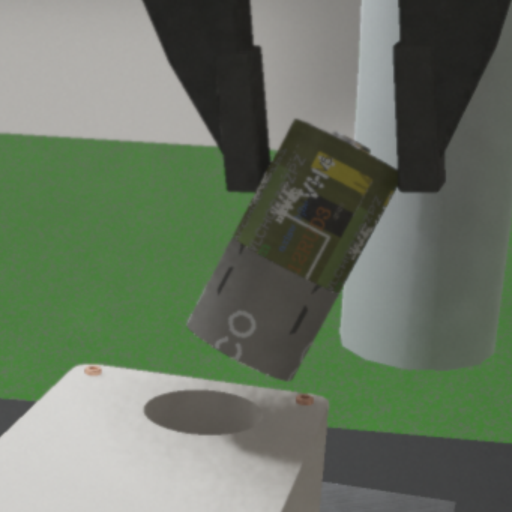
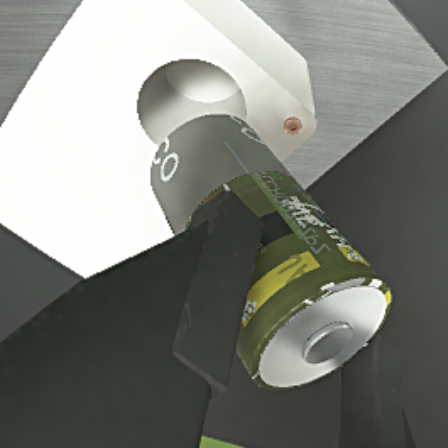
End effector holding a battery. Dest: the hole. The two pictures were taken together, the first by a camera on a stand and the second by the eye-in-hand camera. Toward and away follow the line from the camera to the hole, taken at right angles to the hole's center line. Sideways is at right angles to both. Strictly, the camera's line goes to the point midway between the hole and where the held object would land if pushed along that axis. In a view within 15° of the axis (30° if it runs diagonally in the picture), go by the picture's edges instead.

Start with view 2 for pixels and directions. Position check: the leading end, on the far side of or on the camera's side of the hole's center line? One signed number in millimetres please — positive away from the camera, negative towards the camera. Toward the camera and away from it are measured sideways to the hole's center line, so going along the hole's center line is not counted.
4

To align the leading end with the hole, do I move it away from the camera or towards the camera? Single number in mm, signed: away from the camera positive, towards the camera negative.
-4

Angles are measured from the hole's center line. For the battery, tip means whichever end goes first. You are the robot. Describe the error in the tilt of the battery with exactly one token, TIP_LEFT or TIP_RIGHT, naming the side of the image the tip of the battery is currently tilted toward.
TIP_LEFT

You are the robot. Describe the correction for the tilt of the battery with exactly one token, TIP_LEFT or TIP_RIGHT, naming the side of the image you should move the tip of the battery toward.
TIP_RIGHT
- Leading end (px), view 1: (238, 353)
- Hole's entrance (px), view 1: (202, 411)
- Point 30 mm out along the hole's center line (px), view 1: (209, 282)
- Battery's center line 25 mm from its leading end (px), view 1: (293, 251)
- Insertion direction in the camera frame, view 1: [-0.04, 0.94, 0.33]
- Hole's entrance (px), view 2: (190, 111)
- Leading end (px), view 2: (206, 165)
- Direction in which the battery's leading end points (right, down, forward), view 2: [-0.55, -0.56, 0.62]
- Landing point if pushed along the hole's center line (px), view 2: (212, 131)
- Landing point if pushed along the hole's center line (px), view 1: (234, 417)

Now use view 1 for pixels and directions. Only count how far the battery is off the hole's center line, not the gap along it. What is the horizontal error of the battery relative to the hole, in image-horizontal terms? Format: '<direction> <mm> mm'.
right 7 mm

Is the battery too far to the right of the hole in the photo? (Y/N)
Y
